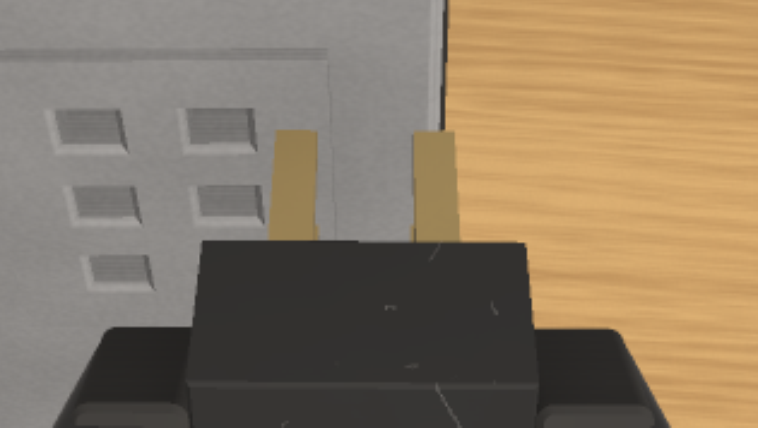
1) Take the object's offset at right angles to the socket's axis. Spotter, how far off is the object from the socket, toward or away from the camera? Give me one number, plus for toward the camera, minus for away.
+5.9 mm
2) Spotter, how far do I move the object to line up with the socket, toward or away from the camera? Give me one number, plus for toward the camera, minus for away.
-5.9 mm
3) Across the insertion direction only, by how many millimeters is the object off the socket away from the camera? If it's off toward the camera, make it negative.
-5.9 mm
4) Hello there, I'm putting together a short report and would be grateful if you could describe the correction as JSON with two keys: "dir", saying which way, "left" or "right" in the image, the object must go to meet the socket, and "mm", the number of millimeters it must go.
{"dir": "left", "mm": 19.0}
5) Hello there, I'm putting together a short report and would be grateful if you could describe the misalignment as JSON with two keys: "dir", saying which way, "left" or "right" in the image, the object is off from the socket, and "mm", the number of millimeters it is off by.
{"dir": "right", "mm": 19.0}
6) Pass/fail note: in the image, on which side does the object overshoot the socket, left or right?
Right
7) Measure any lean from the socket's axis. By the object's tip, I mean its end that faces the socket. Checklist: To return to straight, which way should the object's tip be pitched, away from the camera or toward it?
The tip should be pitched 8.5° toward the camera.
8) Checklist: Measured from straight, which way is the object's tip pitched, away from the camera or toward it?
The tip is pitched 8.5° away from the camera.
